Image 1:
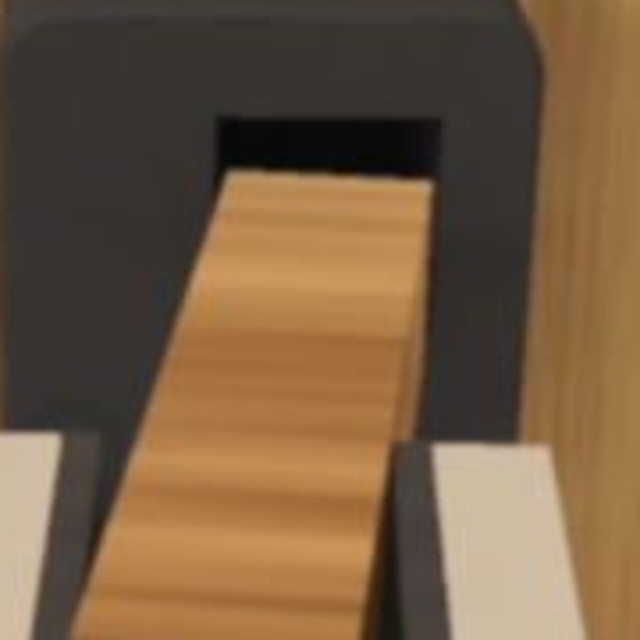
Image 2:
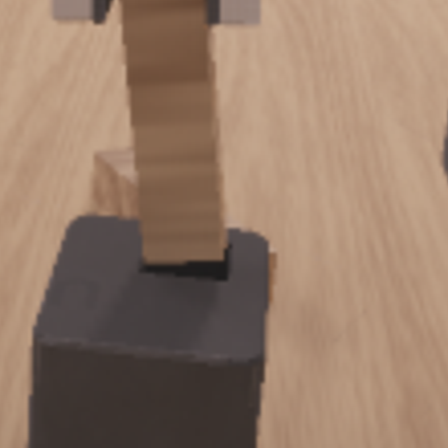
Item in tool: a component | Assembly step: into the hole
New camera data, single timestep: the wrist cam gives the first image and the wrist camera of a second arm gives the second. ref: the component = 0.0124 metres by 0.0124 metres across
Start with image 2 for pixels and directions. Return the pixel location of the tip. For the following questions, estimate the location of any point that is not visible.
(186, 244)
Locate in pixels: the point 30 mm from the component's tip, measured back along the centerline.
(171, 65)
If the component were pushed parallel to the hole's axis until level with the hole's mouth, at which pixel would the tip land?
(184, 262)
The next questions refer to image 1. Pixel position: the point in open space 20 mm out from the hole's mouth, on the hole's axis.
(351, 343)
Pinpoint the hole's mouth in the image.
(325, 226)
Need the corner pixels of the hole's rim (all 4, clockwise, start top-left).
(215, 116), (443, 117), (431, 332), (211, 331)
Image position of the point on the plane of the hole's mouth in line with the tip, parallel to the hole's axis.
(322, 255)
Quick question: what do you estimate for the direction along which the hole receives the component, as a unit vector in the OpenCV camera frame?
[-0.03, -0.48, 0.88]
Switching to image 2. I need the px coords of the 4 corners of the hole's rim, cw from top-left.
(146, 234), (231, 243), (228, 281), (138, 272)
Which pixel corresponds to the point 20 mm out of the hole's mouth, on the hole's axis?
(196, 142)
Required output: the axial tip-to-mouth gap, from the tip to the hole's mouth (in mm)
3.2 mm
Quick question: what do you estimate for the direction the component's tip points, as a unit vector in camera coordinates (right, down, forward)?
[0.10, 0.92, 0.37]
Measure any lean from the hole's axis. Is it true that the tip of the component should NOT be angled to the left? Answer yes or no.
no
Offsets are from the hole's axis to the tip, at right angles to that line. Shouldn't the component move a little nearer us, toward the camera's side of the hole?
No
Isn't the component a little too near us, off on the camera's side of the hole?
Yes
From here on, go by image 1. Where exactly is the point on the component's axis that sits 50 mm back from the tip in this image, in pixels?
(241, 635)
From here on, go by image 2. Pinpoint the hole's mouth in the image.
(186, 257)
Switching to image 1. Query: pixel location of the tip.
(326, 273)
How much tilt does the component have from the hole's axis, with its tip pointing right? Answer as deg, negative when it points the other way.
9
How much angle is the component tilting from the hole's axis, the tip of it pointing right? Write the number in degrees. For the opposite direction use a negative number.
9
